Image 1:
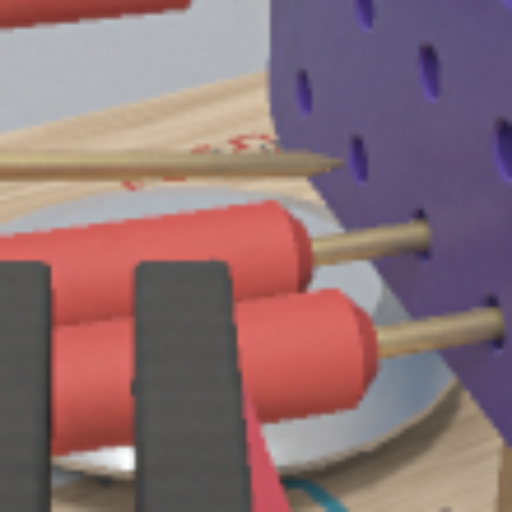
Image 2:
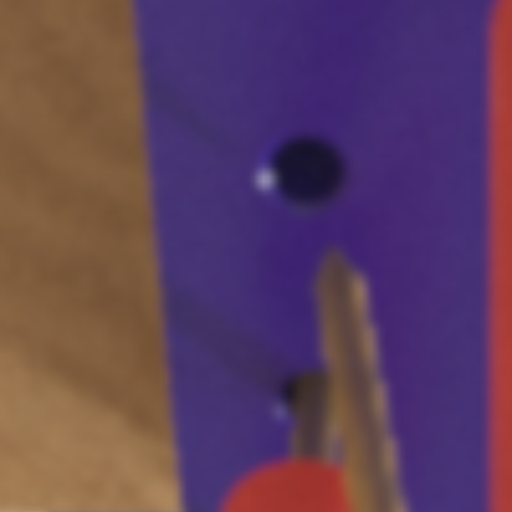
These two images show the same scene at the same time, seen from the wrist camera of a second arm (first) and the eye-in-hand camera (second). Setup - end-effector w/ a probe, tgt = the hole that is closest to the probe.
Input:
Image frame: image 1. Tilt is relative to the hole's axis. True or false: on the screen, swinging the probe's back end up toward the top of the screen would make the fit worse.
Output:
True
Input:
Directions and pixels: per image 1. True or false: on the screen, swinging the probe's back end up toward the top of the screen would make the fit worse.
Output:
True
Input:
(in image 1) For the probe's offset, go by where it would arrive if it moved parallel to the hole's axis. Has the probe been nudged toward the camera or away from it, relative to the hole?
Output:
Toward it
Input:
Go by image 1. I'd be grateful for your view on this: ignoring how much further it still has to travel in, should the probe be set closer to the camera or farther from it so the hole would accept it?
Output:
farther
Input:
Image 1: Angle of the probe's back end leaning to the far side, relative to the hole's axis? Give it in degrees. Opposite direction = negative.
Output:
-3
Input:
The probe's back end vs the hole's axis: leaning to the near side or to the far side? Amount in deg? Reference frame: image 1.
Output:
3° to the near side
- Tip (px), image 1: (344, 164)
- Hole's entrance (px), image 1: (357, 159)
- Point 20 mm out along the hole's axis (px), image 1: (141, 188)
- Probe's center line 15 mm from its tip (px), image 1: (181, 165)
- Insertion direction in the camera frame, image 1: [0.97, -0.08, 0.22]
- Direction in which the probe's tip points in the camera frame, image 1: [0.97, 0.04, 0.26]
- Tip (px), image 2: (332, 248)
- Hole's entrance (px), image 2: (305, 174)
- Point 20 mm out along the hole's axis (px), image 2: (286, 380)
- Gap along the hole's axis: 2.5 mm
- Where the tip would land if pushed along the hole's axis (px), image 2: (333, 225)
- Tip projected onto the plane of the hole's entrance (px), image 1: (371, 160)
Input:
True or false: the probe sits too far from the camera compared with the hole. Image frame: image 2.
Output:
True
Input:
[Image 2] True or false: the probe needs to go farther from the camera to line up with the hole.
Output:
False
